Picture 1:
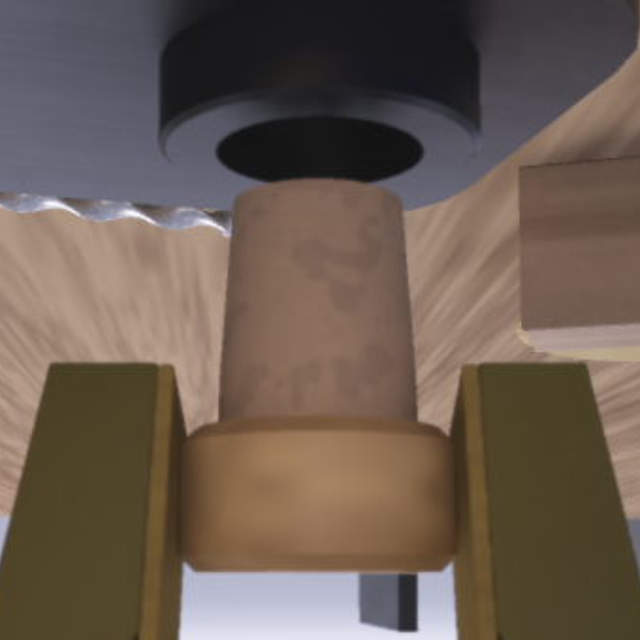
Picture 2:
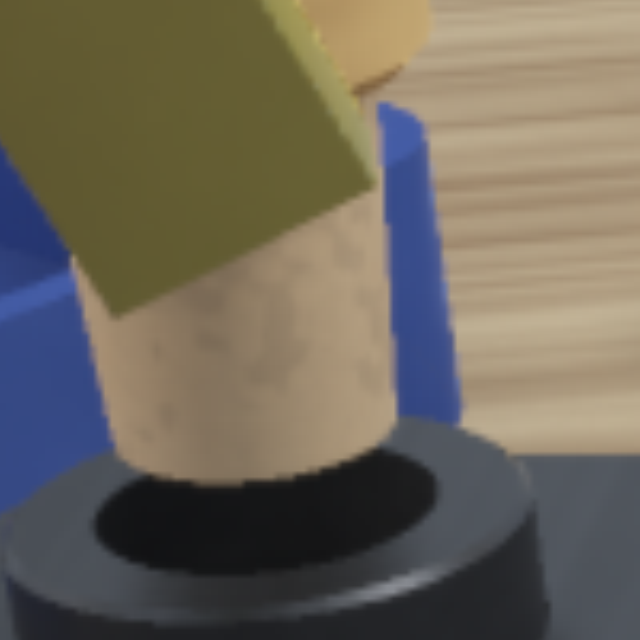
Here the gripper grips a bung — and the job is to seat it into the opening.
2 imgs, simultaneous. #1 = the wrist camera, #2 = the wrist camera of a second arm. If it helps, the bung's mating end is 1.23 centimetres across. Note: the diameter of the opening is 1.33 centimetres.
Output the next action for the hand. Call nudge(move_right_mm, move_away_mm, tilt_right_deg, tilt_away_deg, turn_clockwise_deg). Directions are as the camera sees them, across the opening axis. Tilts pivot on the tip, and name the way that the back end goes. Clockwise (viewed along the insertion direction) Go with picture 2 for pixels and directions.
nudge(0.0, 0.1, 0, 0, 0)
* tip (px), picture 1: (317, 205)
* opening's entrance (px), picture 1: (319, 154)
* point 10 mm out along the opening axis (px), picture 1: (319, 307)
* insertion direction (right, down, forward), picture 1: [0.00, -0.99, 0.11]
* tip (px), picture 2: (256, 428)
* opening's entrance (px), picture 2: (266, 506)
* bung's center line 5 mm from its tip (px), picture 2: (238, 306)
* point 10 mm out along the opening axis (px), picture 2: (229, 264)
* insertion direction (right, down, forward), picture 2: [0.03, 0.87, 0.49]
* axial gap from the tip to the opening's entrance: 3.3 mm
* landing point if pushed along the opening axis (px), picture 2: (268, 508)
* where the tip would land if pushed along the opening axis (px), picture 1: (317, 154)
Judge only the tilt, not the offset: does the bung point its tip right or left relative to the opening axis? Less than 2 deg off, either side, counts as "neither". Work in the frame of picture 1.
neither
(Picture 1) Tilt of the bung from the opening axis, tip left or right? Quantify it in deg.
0 deg
